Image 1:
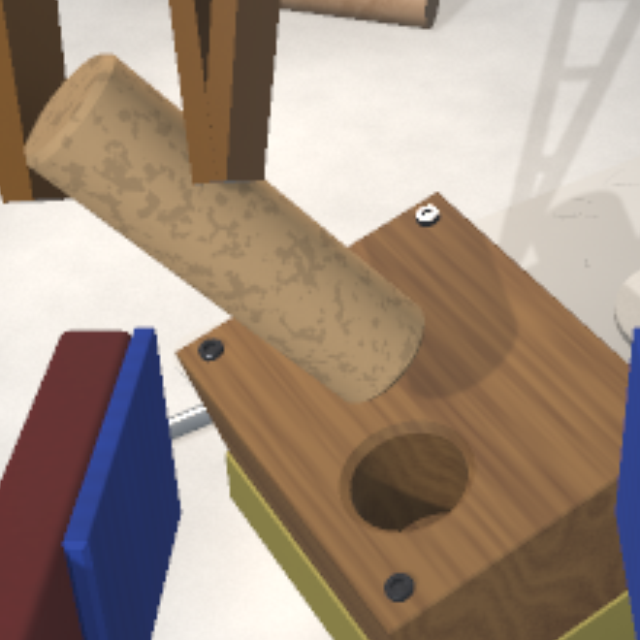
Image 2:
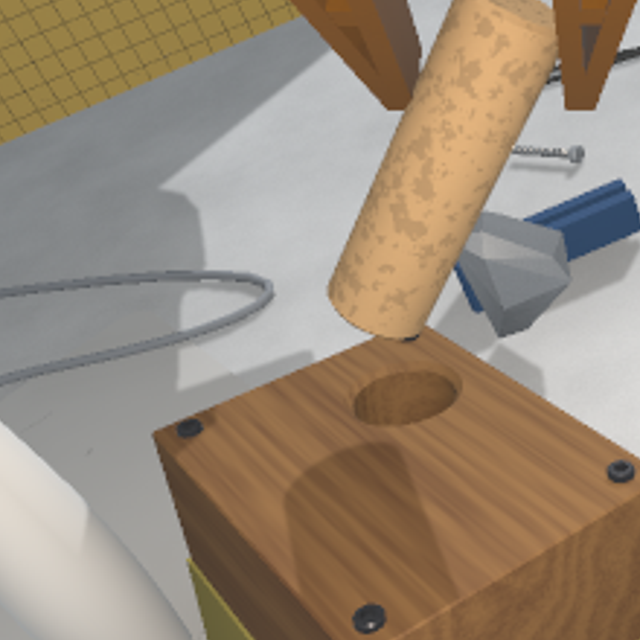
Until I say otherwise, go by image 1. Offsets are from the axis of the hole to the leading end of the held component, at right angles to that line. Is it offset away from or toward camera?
Away
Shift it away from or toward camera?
Toward
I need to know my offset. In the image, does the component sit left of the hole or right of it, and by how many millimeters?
Right of it, 3.5 mm
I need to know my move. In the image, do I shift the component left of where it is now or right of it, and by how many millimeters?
Left of it, 3.5 mm
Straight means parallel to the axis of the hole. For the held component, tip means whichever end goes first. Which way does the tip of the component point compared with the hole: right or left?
Right
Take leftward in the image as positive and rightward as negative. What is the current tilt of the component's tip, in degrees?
-27.6°
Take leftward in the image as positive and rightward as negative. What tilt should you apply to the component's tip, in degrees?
27.6°
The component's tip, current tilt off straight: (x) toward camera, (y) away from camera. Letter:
x
